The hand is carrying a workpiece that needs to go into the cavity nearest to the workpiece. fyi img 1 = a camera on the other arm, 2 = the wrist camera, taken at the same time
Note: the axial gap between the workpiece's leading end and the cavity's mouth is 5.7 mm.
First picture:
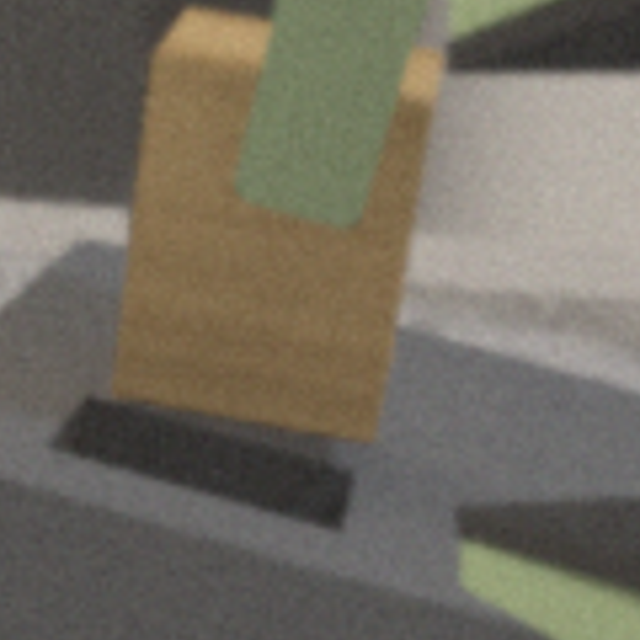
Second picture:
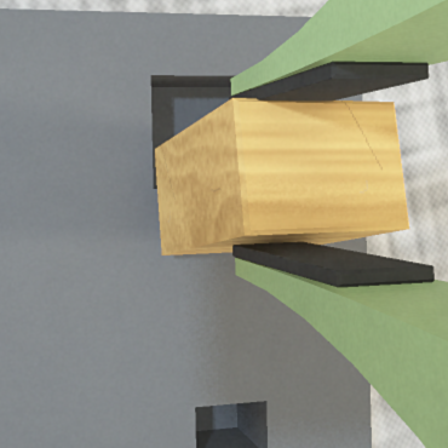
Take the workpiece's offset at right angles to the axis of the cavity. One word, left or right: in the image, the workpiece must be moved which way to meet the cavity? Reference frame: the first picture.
left
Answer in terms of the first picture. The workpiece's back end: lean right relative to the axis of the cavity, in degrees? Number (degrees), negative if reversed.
-6
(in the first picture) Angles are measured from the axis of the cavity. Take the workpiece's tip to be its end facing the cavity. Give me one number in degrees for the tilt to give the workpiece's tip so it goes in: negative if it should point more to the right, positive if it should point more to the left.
+6°
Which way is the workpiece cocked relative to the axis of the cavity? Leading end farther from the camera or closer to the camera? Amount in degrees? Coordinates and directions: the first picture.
farther, 9°
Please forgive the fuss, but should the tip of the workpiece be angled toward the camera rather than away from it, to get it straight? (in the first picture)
Yes
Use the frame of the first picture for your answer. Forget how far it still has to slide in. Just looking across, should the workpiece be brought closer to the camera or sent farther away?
closer
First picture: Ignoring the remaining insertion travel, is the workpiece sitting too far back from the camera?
Yes.
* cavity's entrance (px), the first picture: (207,460)
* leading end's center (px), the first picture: (254,387)
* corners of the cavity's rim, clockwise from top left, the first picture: (86,394), (356,471), (343,533), (45,447)
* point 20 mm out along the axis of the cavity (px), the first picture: (254,290)
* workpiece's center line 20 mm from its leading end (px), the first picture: (278,228)
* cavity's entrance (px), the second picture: (224,131)
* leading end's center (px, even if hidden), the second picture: (224,200)
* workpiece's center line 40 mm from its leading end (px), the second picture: (321,165)
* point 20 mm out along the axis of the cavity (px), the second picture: (256,124)
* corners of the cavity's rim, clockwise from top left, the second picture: (150,75), (293,76), (296,185), (153,188)
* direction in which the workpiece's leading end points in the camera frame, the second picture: [-0.31, 0.18, 0.93]
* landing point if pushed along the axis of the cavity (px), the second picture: (216,200)
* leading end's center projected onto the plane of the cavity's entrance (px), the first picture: (241,432)
